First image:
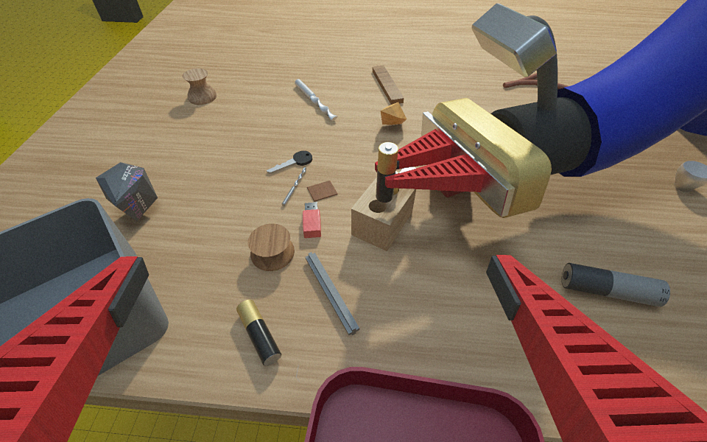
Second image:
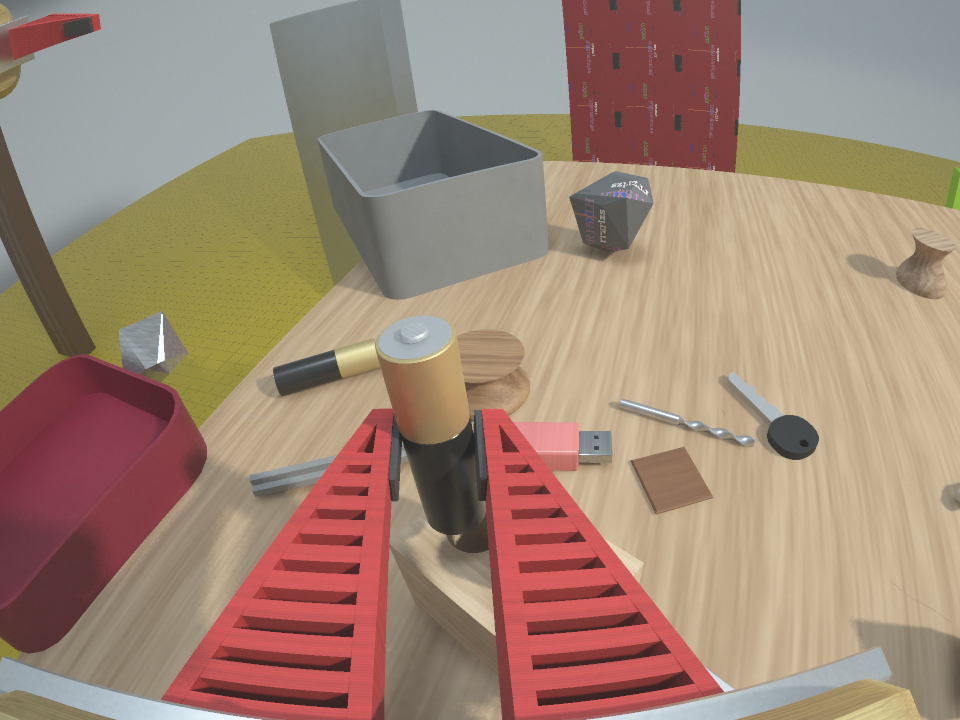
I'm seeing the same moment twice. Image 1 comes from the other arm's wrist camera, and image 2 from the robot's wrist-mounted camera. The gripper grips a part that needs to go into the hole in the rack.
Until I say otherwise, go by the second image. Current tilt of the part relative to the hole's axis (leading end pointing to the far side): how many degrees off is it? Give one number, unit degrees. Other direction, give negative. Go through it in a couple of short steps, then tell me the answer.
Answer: If it were straight, the part would be seen about 38° from end-on
It's seen about 38° from end-on
Its tail end leans 38 - 38 = 0°
Answer: 0
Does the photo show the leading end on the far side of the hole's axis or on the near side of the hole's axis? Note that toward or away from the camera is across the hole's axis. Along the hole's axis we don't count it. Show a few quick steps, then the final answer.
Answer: The second image: leading end at (456, 511), hole at (475, 527)
The first image: leading end at (384, 196), hole at (377, 206)
Let g be the gap along the axis, d the offset away from the second image's camera, and s the offset to the right in the second image
s ≈ -3.7 mm
In the second image it looks 4.8 mm out along the axis: 0.58 g + 0.82 d + 0.02 s = 4.8
In the first image it looks 8.1 mm out along the axis: 0.69 g - 0.38 d + 0.62 s = 8.1
Solving: g = 13.2 mm, d = -3.4 mm
Answer: Near side
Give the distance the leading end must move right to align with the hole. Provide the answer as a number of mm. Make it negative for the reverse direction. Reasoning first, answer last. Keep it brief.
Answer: Leading end at (456, 511), hole at (475, 527)
Gap along the axis ≈ 13.3 mm
Pushed straight in, it lands at (463, 541)
Its miss has a component of 14.6 px left
Scale that way ≈ 3.93 px/mm
Offset = 14.6 / 3.93 = 3.7 mm
Answer: 3.7
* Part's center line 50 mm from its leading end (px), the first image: (388, 148)
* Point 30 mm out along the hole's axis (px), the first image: (379, 180)
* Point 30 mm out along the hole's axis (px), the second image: (459, 449)
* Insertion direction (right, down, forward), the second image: [0.11, 0.79, 0.60]
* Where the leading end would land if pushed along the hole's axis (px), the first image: (383, 207)
